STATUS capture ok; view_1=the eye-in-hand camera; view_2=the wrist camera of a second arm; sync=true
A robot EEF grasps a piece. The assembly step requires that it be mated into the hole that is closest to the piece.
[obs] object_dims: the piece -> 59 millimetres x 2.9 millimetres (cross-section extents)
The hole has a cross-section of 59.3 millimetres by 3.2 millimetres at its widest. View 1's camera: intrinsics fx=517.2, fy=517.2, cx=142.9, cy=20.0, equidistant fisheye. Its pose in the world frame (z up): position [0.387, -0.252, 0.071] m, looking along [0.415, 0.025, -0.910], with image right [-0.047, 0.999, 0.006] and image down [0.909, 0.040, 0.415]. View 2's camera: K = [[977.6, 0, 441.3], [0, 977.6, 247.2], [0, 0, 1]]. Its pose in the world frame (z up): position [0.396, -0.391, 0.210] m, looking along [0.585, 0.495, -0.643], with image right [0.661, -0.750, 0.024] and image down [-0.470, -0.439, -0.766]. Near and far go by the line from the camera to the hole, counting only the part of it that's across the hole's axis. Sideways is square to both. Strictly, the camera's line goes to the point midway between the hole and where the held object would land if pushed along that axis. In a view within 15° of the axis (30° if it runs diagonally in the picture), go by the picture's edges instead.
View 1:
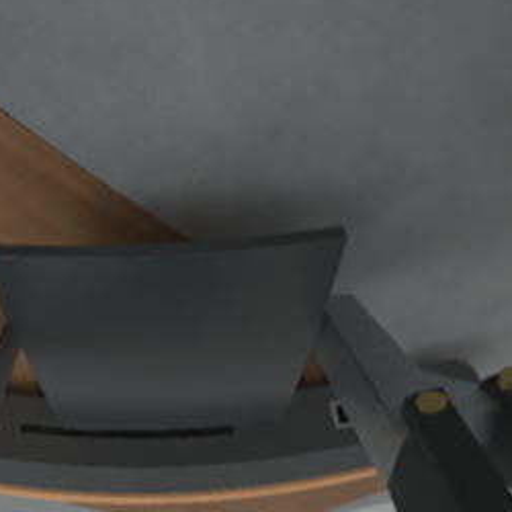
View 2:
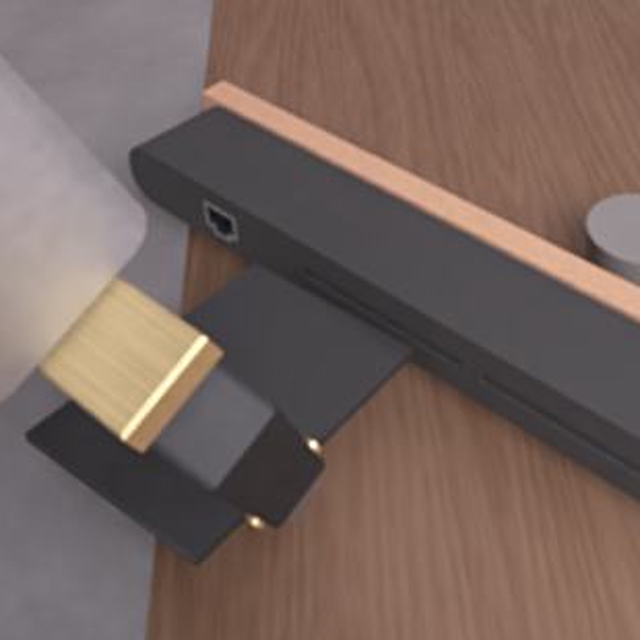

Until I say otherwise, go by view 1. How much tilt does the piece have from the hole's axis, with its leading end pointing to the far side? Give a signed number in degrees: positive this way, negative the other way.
1
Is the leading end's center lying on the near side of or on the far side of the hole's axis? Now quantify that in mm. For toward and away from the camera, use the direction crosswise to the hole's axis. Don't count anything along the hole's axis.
0.7 mm to the far side
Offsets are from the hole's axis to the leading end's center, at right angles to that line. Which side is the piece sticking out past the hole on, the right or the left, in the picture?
right
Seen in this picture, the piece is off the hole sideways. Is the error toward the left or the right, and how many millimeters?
Toward the right, 12.5 mm
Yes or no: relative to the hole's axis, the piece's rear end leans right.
no
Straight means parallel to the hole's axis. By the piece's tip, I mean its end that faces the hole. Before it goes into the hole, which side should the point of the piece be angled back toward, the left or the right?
It should be angled back toward the left.
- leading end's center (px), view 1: [173, 424]
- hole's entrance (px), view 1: [127, 433]
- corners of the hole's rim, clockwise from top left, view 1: [22, 422], [233, 424], [234, 433], [21, 431]
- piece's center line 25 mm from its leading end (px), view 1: [171, 391]
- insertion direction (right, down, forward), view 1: [0.00, 0.91, 0.42]
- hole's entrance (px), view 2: [378, 315]
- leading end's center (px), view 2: [331, 307]
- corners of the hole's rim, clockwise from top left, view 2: [303, 266], [460, 360], [460, 368], [303, 274]
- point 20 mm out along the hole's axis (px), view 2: [329, 354]
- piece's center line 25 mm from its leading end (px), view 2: [271, 358]
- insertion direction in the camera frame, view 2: [0.63, -0.49, 0.61]
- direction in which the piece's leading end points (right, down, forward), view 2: [0.57, -0.51, 0.64]
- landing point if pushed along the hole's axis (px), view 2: [345, 296]
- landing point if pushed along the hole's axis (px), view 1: [172, 431]
